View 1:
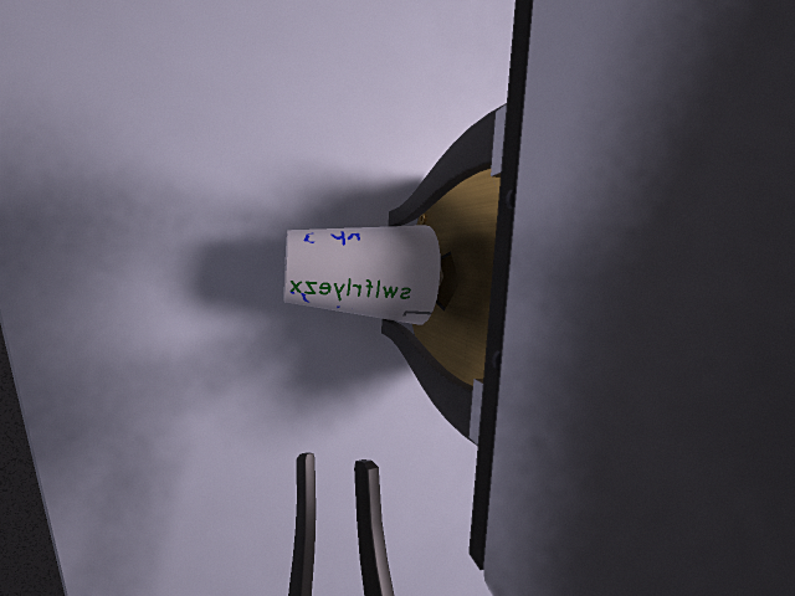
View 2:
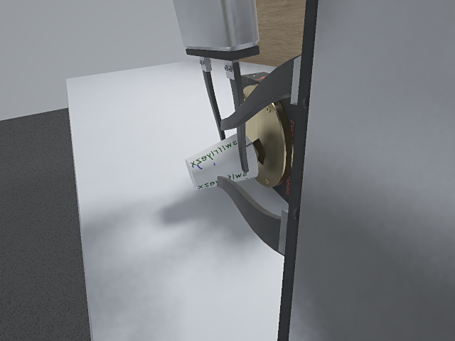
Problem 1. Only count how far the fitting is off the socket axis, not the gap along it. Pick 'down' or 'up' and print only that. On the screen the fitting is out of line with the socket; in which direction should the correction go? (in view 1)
down

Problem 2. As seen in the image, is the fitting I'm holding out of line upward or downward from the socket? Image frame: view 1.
upward

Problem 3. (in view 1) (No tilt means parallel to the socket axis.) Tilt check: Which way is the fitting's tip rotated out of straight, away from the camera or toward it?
The tip is rotated 6° toward the camera.

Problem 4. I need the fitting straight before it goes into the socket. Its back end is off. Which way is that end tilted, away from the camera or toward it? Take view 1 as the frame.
Away from the camera.
